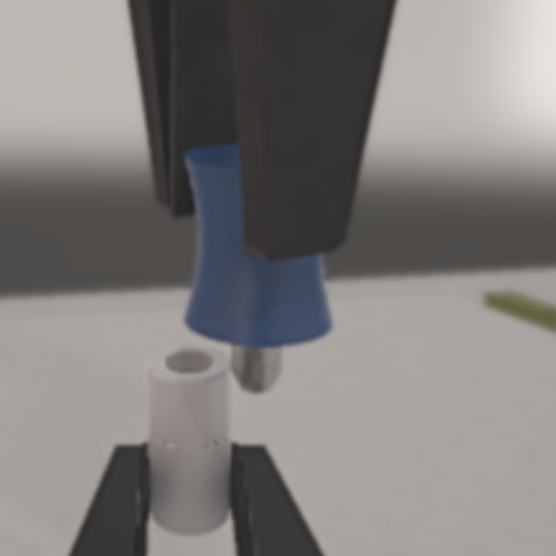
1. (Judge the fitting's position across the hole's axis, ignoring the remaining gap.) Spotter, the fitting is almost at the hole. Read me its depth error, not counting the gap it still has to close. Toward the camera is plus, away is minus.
+8 mm
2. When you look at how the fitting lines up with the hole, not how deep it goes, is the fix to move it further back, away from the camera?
Yes
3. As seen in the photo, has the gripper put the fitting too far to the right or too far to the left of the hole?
It has put it too far to the right.
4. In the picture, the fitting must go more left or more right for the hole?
More left
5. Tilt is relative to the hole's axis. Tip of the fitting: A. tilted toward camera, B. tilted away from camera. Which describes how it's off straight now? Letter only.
A
